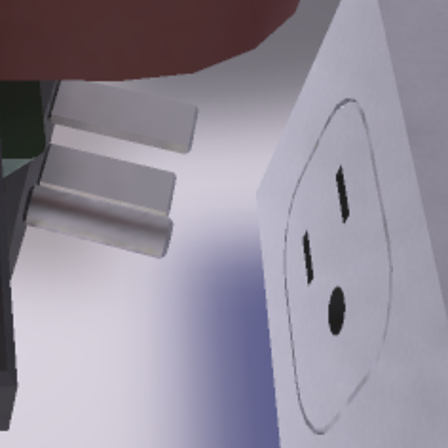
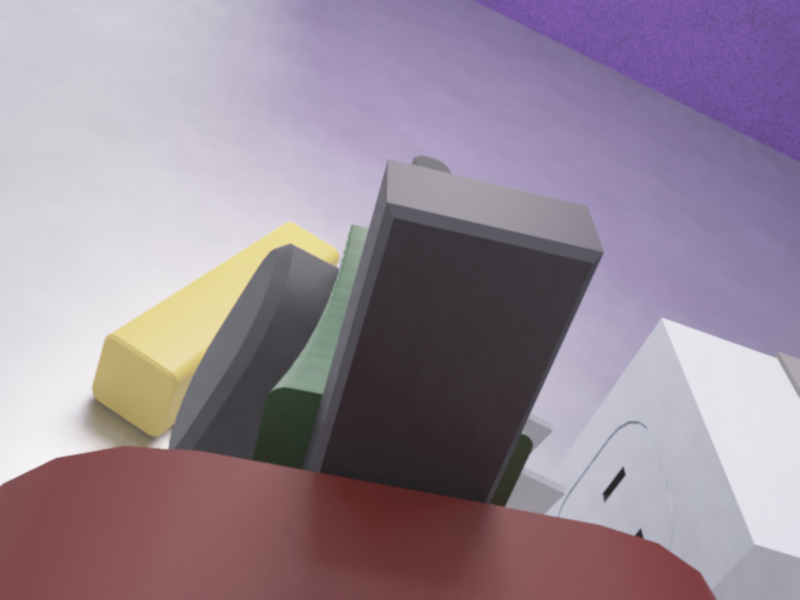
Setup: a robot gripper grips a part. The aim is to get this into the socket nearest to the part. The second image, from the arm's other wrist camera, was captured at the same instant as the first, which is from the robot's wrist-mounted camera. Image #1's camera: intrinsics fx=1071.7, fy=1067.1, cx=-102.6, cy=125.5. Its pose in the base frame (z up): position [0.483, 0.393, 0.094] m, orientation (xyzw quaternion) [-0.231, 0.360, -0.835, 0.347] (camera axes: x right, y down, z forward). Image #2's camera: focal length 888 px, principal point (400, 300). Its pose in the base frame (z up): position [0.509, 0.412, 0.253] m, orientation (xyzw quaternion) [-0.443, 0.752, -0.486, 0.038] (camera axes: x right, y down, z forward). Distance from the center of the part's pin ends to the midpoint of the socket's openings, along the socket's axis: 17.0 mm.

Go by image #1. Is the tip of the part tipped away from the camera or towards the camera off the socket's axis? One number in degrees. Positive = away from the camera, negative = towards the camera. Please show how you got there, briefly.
If it were straight, the part would be seen about 80° from end-on
It's seen about 86° from end-on
Its tail end leans 86 - 80 = 6° away from the camera, so its tip points towards the camera
Final answer: -6
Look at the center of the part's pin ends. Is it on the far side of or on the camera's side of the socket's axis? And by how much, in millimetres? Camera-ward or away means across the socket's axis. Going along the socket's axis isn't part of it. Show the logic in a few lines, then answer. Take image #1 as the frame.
Image #1: tip at (176, 198), socket at (329, 265)
Image #2: tip at (525, 492), socket at (605, 535)
Let g be the gap along the axis, d the offset away from image #1's camera, and s the offset downward in image #1
s ≈ -5.5 mm
In image #1 it looks 16.7 mm out along the axis: 0.95 g + 0.3 d + 0.01 s = 16.7
In image #2 it looks -2.8 mm across the axis (down is positive): -0.98 d + 0.18 s = -2.8
Solving: g = 17.1 mm, d = 1.8 mm
Final answer: far side, 1.8 mm
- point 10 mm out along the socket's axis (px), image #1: (238, 254)
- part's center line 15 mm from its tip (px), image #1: (48, 167)
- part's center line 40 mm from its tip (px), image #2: (286, 380)
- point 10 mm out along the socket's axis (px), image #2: (548, 519)
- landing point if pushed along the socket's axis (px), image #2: (625, 522)
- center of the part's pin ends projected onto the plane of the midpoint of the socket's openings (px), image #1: (329, 215)
